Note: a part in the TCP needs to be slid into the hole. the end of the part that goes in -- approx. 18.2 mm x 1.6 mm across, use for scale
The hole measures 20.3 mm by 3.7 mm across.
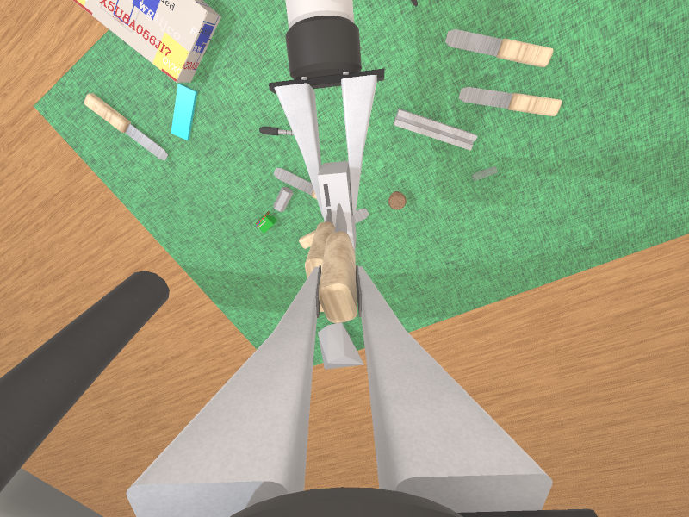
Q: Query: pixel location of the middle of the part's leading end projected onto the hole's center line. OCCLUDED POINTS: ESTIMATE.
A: (323, 205)
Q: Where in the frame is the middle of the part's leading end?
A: (342, 211)
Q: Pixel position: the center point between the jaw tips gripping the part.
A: (338, 274)
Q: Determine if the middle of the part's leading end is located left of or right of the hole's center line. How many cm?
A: 1.56 cm right
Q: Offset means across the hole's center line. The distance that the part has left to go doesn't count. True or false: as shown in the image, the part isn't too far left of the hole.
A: True
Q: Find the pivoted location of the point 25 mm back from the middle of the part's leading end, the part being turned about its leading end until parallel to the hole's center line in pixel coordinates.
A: (340, 223)
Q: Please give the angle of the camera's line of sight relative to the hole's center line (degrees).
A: 20
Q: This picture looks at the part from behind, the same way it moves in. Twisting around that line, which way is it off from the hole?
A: Counterclockwise.
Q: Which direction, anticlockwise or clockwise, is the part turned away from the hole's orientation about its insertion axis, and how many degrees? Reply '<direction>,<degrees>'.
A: anticlockwise,12
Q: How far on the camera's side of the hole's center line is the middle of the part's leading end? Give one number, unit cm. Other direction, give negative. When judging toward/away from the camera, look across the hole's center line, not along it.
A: -0.07
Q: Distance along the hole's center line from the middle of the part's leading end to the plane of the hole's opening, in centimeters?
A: 2.42 cm
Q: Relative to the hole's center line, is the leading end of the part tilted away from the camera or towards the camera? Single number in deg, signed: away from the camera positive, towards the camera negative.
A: 4
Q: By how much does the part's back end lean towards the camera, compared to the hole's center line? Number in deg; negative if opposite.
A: 4
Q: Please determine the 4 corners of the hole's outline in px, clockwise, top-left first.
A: (323, 183), (327, 183), (330, 206), (326, 206)
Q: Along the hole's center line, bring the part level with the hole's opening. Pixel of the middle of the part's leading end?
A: (344, 200)
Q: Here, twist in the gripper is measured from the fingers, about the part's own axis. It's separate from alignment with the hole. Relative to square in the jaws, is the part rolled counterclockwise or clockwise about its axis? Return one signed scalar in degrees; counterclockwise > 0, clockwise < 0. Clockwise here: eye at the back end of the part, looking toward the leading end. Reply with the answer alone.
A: 18
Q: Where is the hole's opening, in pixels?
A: (327, 195)
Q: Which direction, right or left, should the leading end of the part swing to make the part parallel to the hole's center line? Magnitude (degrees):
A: 2° right
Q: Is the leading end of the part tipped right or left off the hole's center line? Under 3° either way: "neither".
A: neither
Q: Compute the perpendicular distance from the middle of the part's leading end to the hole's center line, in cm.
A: 1.56
